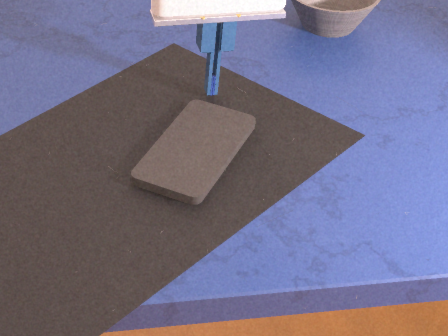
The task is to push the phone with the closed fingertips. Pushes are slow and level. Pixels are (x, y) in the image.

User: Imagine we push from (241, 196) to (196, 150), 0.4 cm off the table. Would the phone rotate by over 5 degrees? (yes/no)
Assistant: yes
